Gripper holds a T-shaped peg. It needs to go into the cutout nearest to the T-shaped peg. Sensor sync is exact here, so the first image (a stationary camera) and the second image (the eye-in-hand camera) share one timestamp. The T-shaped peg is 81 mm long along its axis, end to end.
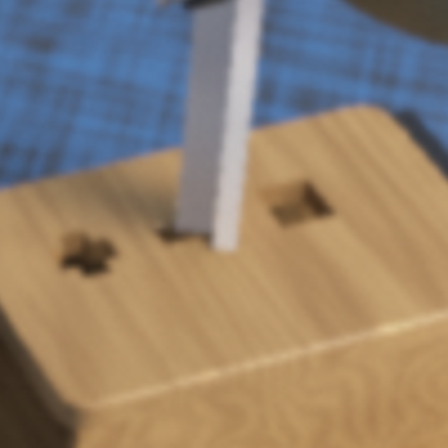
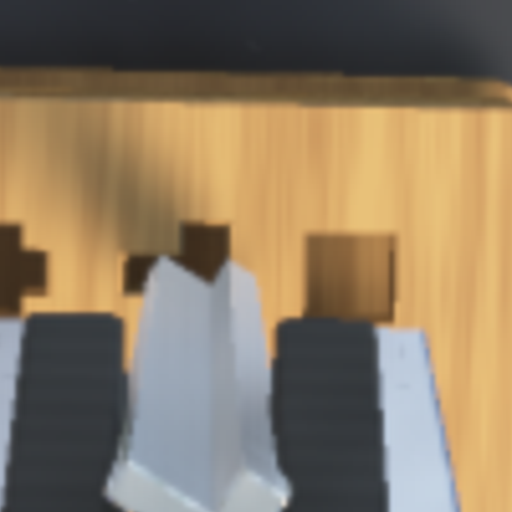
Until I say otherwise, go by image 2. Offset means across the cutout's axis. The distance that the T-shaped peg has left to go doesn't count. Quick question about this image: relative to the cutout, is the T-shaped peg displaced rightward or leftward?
It's displaced rightward.
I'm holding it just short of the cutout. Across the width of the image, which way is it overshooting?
To the right.
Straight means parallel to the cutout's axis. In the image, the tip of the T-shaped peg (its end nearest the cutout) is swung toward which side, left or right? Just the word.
right
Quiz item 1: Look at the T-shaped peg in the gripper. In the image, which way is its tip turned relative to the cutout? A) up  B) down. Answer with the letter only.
B
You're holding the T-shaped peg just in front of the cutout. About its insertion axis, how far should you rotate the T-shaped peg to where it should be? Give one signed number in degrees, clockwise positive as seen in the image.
-31°
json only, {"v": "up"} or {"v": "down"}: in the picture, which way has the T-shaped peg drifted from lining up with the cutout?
{"v": "down"}
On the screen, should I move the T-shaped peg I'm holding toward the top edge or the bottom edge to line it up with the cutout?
top
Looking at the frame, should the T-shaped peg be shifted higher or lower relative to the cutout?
Higher
